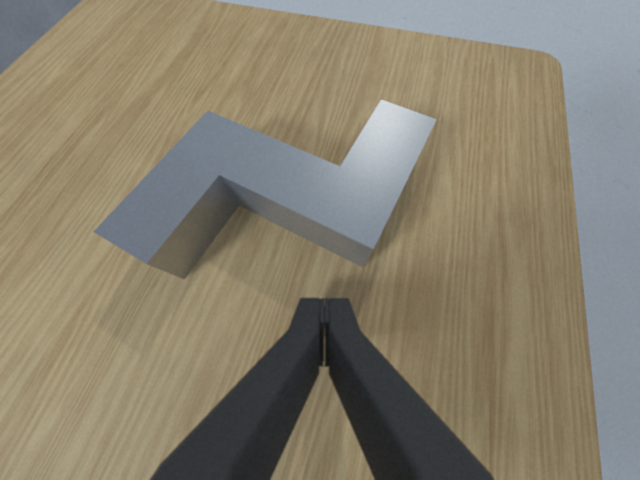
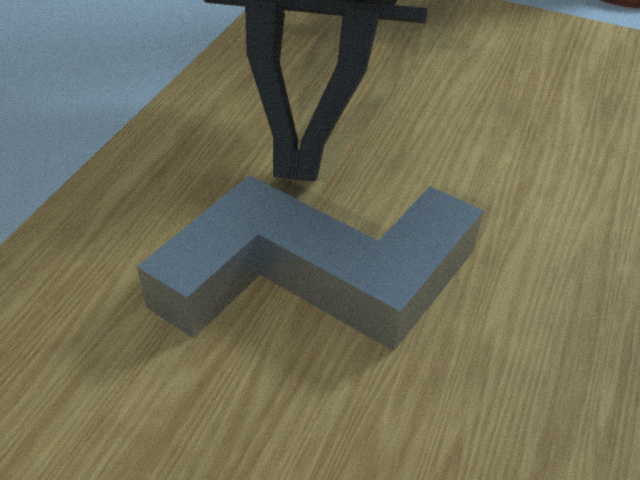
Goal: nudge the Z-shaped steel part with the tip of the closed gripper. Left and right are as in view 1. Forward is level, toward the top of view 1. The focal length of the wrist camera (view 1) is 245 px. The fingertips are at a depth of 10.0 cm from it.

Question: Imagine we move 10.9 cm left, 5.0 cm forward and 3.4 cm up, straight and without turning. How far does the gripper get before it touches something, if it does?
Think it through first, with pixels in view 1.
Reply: Path of the gripper's tip: [324, 318] to [24, 168]
Height above the table: 0.7 cm to 4.0 cm
After 5.7 cm, a finger hits the Z-shaped steel part at [167, 237].
Answer: About 5.7 cm
